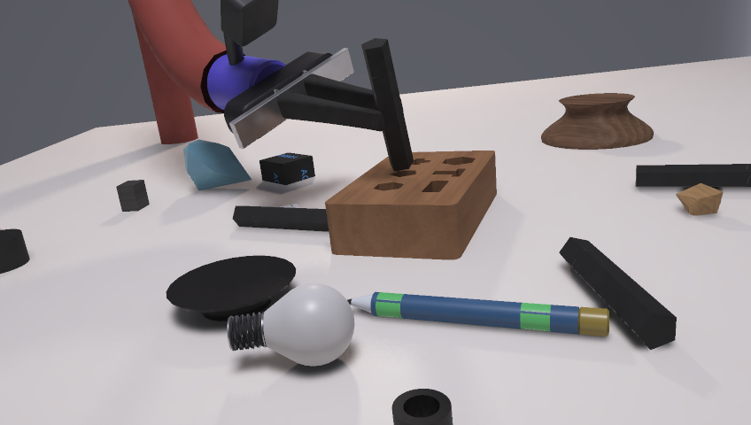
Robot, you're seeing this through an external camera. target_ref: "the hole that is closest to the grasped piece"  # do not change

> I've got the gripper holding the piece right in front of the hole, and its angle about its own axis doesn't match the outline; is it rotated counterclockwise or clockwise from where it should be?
It's rotated 23° clockwise from where it should be.
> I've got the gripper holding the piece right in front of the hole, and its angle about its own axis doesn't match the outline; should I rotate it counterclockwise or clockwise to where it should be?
Rotate it 23° counterclockwise.
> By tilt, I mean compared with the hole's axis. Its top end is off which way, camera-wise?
Toward the camera.
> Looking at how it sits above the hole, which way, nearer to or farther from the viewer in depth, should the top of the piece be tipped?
Away from the viewer
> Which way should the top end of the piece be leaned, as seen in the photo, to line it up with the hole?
Right
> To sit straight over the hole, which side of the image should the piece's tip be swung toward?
Left
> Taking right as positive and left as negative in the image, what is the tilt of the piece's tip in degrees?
7°
